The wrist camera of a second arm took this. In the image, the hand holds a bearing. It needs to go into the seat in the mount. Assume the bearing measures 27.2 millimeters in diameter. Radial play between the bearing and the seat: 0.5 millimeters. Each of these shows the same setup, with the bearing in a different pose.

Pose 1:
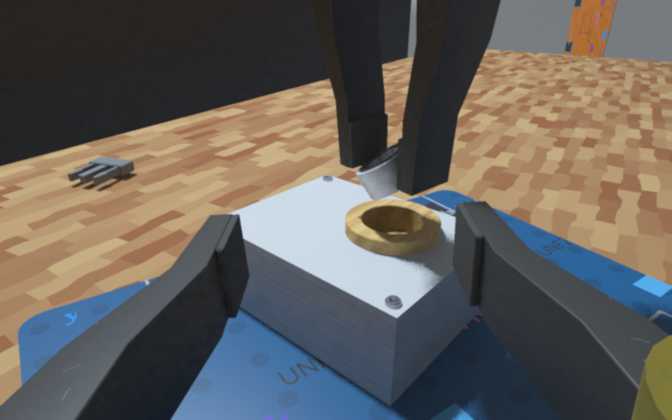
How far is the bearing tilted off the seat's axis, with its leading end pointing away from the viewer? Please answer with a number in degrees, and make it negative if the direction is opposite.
-5
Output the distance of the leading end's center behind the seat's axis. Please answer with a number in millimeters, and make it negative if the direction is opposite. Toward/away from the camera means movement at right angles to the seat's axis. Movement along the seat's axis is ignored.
-2.6
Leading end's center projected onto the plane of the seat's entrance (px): (395, 221)

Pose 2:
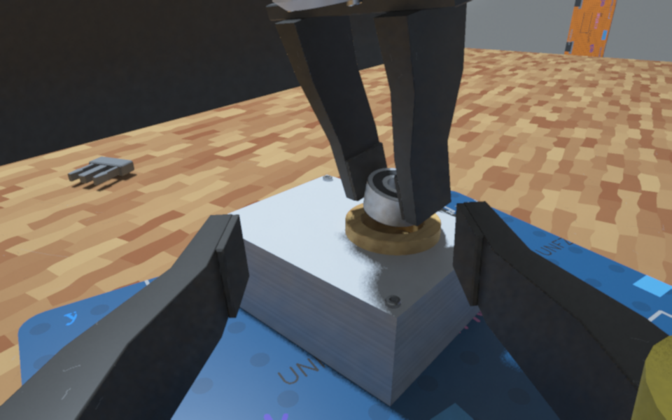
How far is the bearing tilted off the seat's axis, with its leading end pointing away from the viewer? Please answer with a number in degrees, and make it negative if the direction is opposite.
8
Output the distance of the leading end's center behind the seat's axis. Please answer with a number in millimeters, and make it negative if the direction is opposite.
-0.1
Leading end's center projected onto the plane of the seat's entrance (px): (392, 218)

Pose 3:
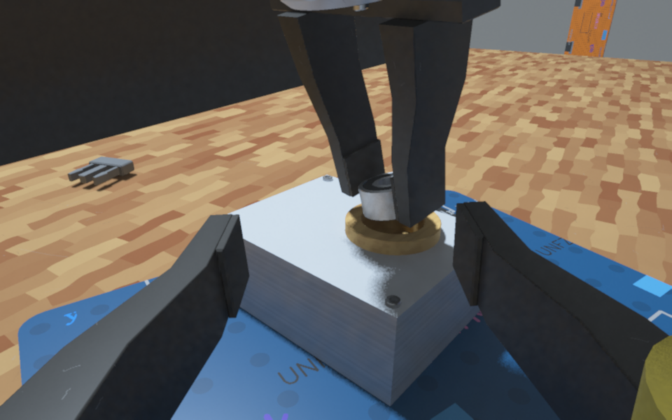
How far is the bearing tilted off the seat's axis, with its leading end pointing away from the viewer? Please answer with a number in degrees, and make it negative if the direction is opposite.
-4
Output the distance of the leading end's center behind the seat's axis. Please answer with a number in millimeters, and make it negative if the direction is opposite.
-0.1
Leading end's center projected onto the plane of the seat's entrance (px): (393, 218)

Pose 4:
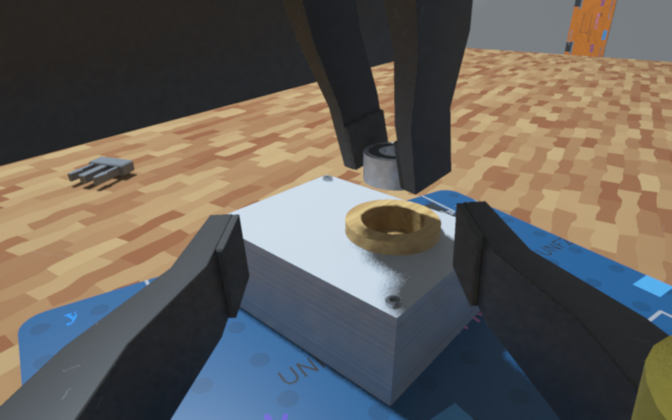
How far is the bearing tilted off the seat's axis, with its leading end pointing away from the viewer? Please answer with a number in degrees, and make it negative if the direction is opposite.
-1
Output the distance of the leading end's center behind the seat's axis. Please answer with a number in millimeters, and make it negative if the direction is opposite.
0.2
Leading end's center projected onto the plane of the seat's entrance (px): (392, 218)

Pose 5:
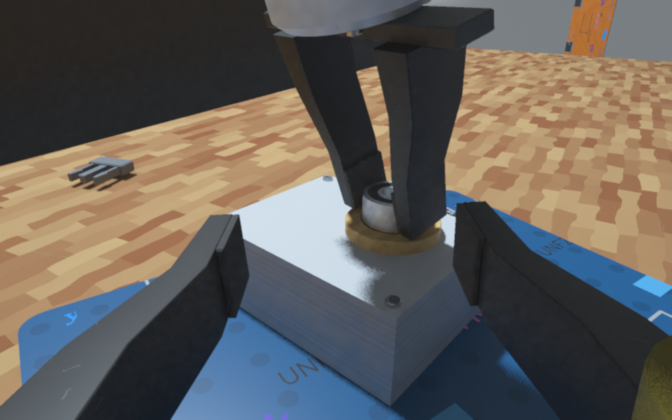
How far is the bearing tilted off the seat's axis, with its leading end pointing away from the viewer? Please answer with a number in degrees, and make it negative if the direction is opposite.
0
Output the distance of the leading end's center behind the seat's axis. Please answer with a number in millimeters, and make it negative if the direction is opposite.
-0.1
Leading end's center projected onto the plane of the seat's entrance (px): (392, 218)

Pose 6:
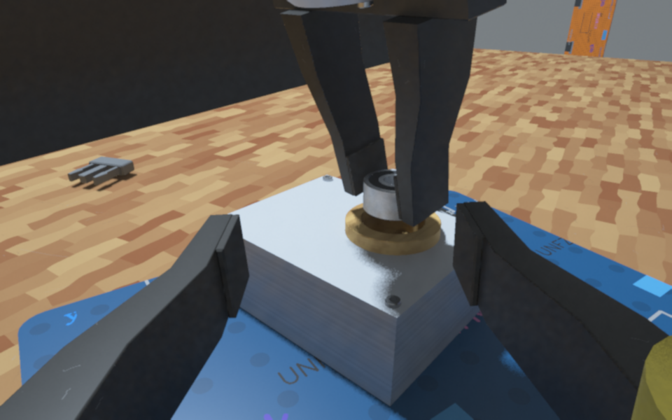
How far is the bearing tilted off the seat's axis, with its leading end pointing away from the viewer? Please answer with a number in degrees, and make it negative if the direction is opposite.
0
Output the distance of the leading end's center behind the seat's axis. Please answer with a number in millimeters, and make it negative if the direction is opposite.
0.0
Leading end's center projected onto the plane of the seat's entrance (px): (392, 218)
